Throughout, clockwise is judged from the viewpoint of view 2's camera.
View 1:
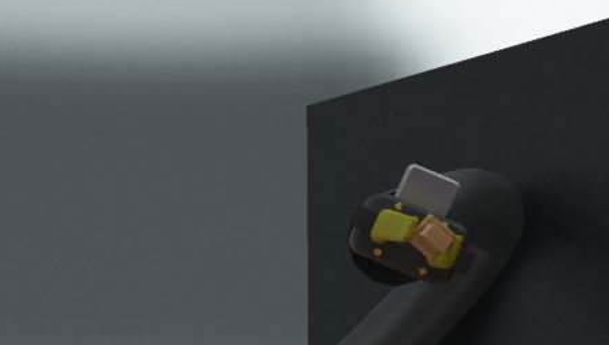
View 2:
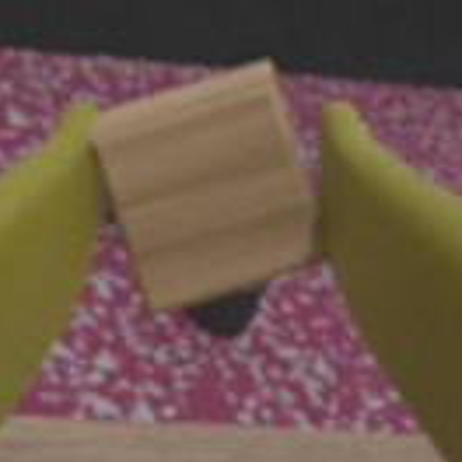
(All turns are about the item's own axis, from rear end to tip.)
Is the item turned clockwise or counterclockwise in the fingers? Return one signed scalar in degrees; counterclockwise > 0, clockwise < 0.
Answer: 18
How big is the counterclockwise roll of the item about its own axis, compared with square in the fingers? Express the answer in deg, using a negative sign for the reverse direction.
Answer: 18
